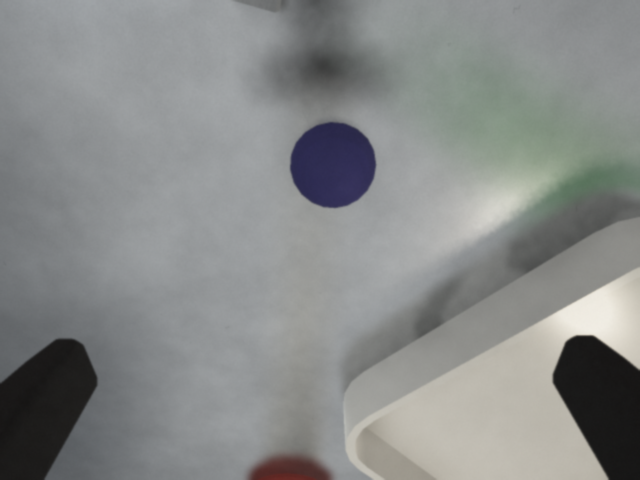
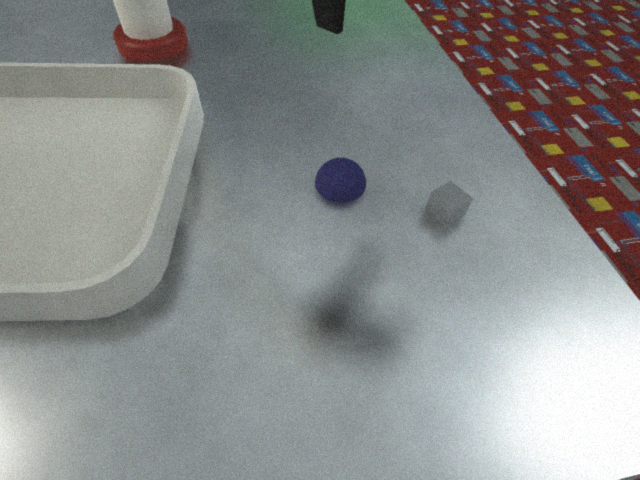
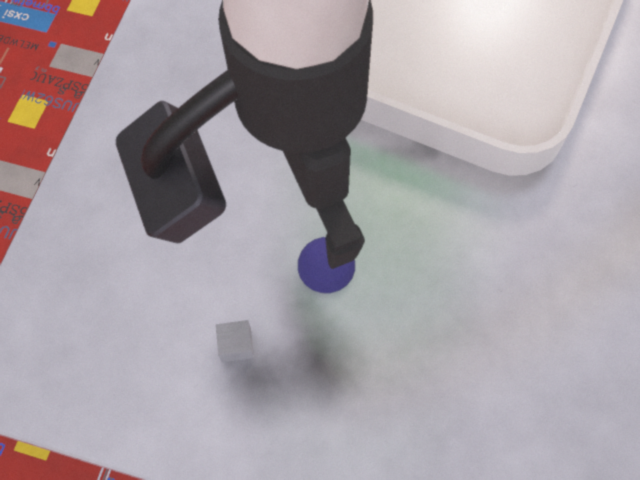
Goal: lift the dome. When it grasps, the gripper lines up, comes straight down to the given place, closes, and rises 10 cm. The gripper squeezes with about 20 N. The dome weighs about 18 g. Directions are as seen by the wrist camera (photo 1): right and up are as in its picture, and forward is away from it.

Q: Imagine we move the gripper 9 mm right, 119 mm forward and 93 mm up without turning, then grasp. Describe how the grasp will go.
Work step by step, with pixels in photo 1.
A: Open fingertips: (239, 108) and (440, 105)
Their height above the table: 9 mm
Way in: clear.
Between the pads: nothing. They close 4 mm to the side of it.
Answer: The fingers miss it, and close on air.
